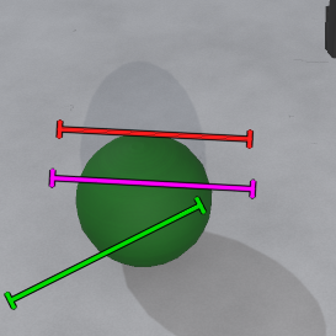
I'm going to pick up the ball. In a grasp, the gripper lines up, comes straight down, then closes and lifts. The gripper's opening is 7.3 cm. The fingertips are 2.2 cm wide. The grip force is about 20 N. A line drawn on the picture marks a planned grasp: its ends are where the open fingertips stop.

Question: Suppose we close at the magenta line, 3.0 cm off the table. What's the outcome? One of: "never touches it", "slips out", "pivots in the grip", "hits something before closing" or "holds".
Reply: holds
